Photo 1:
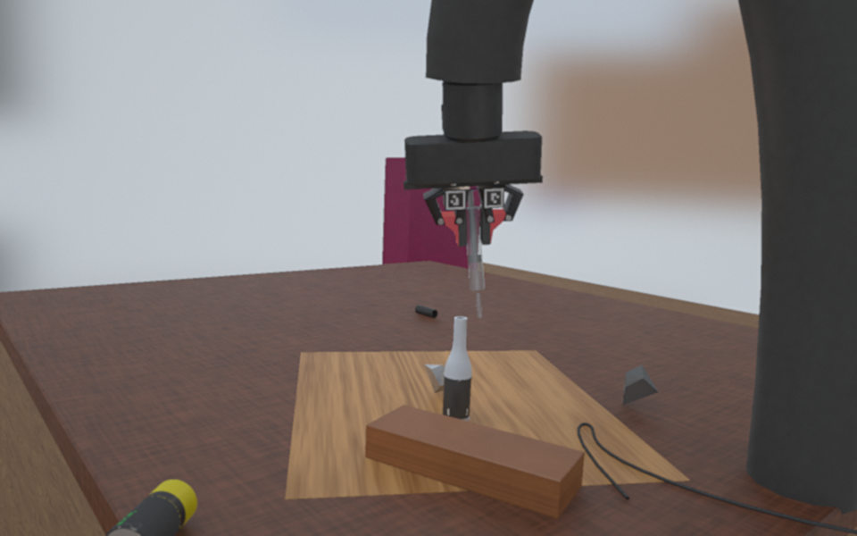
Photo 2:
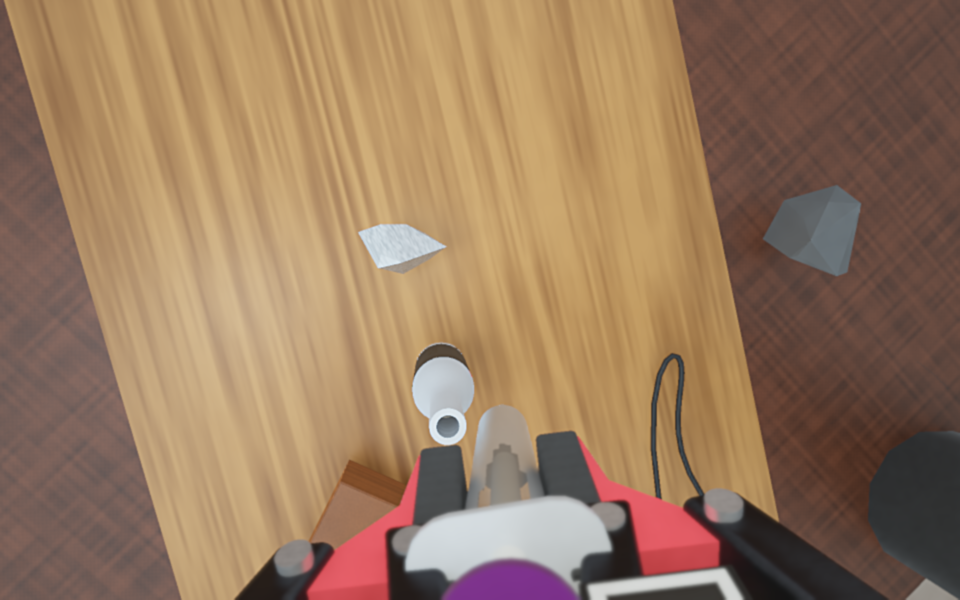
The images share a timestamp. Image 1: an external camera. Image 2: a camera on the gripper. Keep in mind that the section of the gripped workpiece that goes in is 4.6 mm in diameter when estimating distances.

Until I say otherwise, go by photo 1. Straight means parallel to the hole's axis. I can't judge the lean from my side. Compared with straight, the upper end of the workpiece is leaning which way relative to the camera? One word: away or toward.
away
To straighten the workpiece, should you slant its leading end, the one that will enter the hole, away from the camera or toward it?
away
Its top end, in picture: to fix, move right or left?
right
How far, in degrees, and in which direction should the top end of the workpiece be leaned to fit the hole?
7.5° to the right
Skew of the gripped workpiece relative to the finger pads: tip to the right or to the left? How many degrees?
right, 1.7 degrees
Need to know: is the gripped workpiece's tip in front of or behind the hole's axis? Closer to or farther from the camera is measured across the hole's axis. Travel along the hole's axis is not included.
behind
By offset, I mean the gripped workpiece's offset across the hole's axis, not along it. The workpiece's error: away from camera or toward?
Away from the camera.
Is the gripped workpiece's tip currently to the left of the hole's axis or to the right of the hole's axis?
right
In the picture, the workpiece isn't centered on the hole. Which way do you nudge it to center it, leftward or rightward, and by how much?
Leftward, 15.9 mm
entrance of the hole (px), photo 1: (460, 317)
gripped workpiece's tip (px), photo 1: (479, 317)
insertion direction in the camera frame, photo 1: [-0.04, 0.99, 0.15]
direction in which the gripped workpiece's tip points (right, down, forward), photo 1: [0.08, 0.99, 0.06]
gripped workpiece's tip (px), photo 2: (502, 410)
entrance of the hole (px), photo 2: (447, 426)
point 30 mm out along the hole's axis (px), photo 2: (452, 465)
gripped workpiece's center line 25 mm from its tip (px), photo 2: (503, 430)
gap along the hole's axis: 0.4 mm
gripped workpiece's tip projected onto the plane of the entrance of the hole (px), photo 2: (501, 410)
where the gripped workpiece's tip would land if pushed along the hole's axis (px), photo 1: (479, 317)
